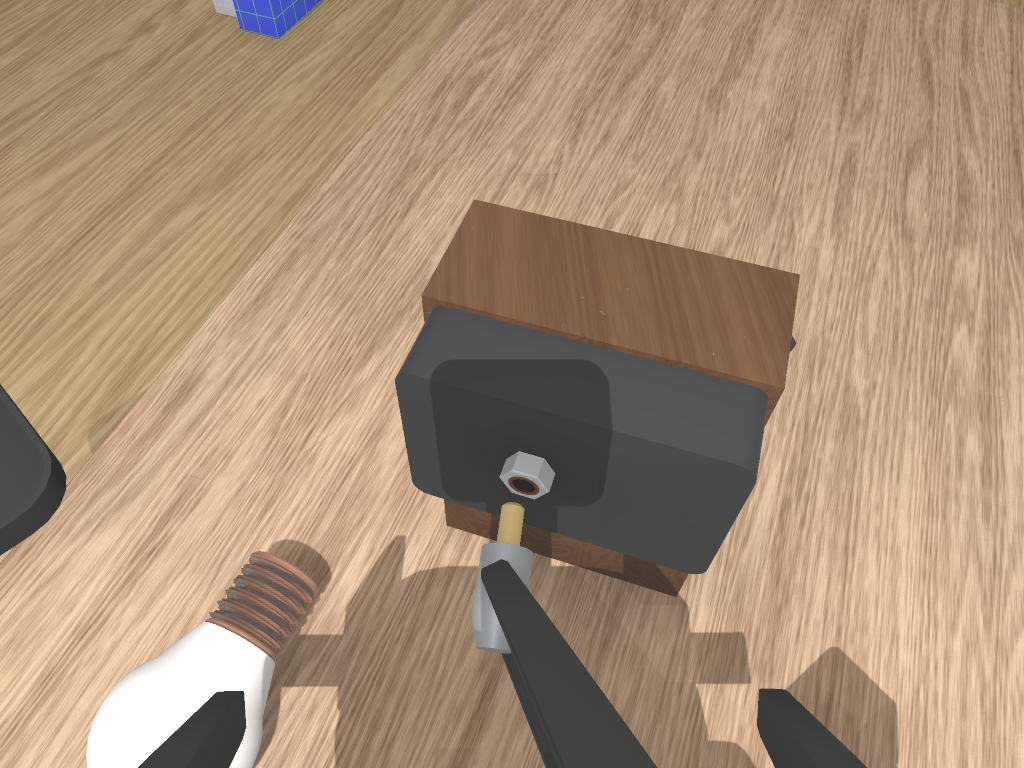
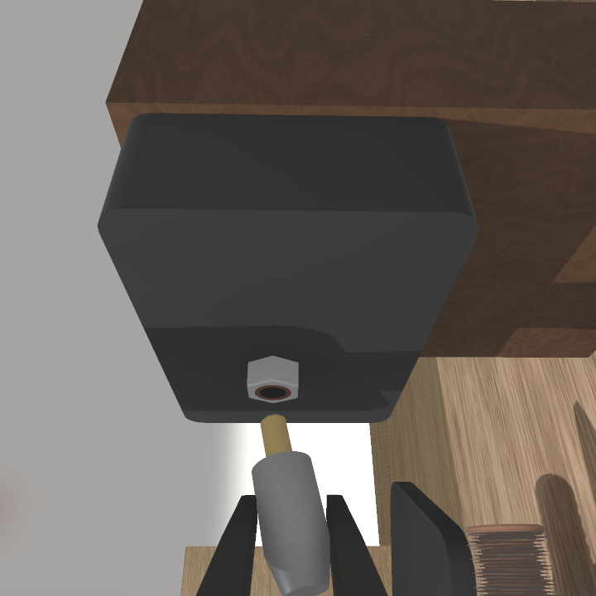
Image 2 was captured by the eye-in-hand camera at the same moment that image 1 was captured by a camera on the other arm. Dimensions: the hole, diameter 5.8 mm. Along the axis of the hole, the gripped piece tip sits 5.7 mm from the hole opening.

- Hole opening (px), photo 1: (523, 485)
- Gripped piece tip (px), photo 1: (513, 504)
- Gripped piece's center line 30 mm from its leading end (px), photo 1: (495, 634)
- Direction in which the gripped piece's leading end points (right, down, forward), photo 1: [0.13, -0.89, 0.43]
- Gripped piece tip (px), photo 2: (272, 418)
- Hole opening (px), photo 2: (272, 392)
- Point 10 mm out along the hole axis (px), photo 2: (271, 437)
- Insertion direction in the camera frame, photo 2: [-0.01, -0.82, 0.57]
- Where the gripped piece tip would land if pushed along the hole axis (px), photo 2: (273, 394)
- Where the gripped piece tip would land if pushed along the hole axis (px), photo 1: (520, 484)
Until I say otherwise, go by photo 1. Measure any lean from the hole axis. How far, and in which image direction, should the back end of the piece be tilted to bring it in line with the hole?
12° to the left
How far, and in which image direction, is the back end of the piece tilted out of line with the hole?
12° to the right
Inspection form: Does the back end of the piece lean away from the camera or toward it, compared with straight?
The back end leans 10° away from the camera.
